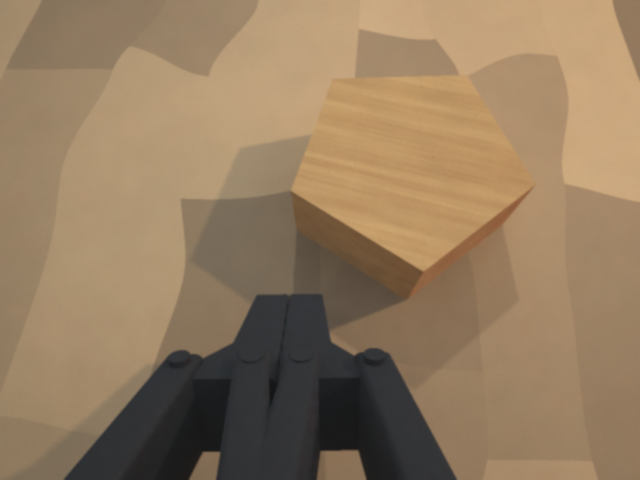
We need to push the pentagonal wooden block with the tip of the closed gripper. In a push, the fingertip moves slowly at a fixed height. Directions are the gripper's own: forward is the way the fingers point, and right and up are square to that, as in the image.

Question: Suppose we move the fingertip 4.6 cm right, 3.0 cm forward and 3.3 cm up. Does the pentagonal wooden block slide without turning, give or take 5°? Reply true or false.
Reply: false

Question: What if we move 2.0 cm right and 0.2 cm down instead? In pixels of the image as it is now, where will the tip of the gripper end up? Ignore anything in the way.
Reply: (359, 327)

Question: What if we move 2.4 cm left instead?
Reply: (208, 324)

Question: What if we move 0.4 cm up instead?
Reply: (289, 311)

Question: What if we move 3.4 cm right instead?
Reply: (406, 321)
